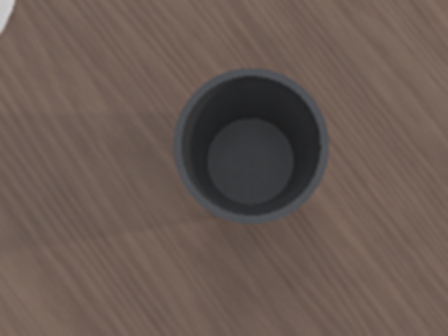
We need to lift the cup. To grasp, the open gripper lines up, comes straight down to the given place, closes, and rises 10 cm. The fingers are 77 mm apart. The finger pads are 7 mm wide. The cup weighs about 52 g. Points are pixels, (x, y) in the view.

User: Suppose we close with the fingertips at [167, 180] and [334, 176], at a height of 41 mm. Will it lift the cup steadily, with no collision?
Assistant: Yes.
